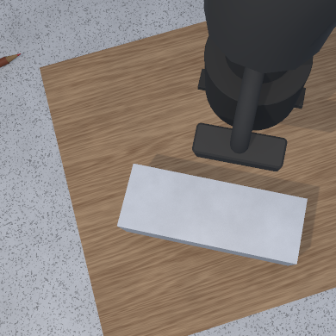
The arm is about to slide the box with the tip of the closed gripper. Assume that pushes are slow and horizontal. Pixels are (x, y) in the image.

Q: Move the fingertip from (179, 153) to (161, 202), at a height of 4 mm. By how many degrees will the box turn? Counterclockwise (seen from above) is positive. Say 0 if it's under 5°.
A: 17
